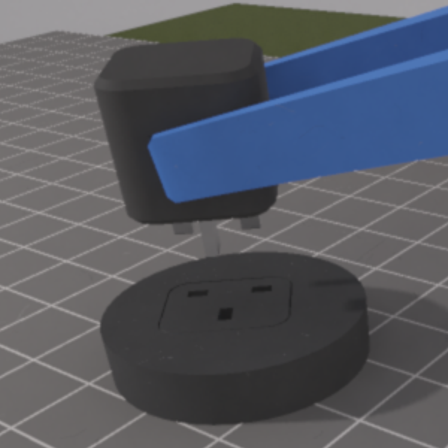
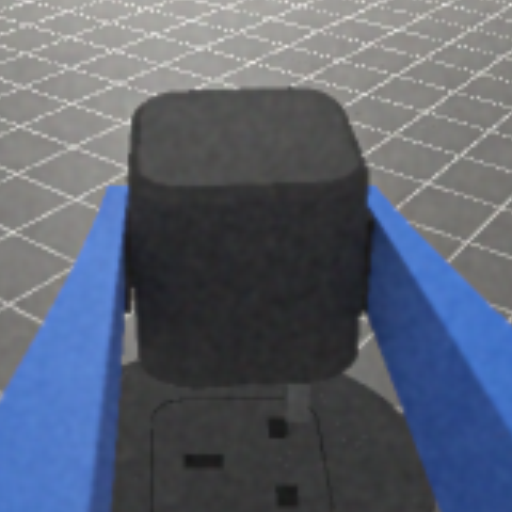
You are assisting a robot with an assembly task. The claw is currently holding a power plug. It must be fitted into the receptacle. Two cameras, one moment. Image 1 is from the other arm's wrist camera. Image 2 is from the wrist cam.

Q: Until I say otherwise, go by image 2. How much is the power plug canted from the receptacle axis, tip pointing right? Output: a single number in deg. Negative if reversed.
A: +2
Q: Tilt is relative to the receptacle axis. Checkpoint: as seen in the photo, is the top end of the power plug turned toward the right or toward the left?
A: left
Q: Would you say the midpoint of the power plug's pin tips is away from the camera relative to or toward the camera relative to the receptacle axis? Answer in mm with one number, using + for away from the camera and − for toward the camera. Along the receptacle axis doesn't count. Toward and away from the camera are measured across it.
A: 0
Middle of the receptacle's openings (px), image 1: [227, 303]
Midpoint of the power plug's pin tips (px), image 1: [215, 242]
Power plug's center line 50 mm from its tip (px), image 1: [183, 78]
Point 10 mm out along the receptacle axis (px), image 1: [222, 276]
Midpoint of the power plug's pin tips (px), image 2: [243, 382]
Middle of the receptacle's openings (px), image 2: [238, 461]
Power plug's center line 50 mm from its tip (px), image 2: [243, 159]
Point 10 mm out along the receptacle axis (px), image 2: [240, 426]
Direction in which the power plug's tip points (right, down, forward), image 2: [0.04, 0.91, 0.40]
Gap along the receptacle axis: 22 mm
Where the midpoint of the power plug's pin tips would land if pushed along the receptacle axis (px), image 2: [238, 460]
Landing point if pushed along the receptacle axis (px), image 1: [226, 303]
